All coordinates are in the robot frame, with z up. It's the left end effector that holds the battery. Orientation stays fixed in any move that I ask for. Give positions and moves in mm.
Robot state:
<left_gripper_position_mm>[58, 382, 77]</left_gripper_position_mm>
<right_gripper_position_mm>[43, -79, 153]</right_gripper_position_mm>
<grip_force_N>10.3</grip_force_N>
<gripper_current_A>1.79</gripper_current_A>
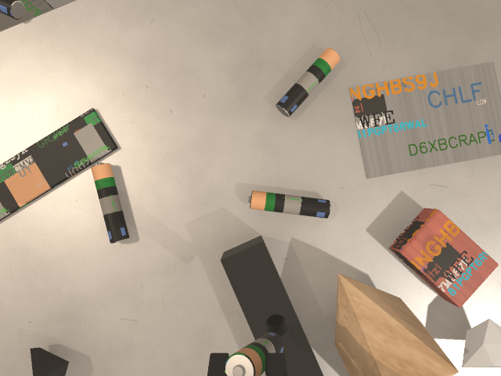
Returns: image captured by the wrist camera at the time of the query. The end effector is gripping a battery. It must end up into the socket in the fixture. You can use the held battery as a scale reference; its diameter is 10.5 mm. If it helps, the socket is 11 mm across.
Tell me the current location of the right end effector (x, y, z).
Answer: [43, -79, 153]

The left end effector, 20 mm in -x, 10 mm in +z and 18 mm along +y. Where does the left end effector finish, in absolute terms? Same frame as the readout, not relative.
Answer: [38, 400, 87]
